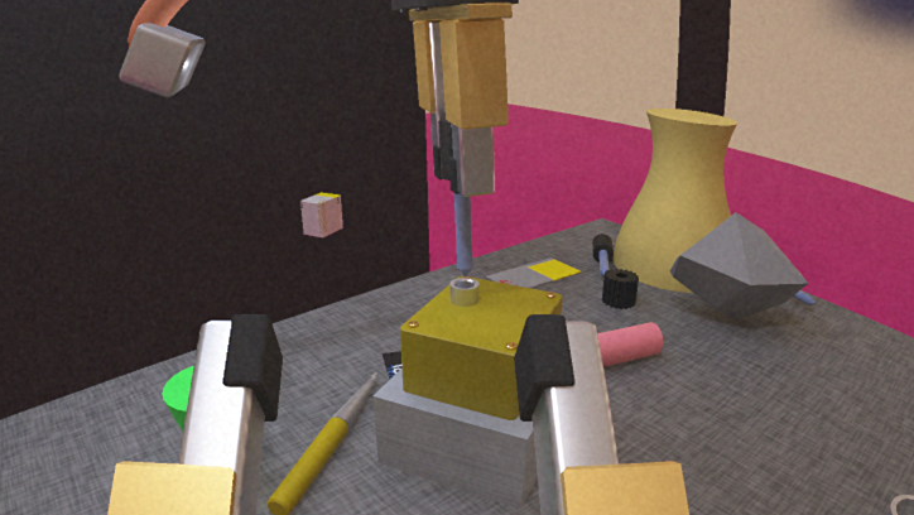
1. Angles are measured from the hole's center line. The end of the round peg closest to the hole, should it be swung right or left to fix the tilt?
It should be swung left.
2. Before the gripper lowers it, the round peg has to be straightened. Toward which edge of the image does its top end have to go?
Right
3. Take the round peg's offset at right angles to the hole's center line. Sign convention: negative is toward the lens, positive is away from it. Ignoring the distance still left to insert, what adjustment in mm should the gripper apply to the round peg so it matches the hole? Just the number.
-5.3
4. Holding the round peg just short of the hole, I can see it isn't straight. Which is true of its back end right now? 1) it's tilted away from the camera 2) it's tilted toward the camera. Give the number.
1
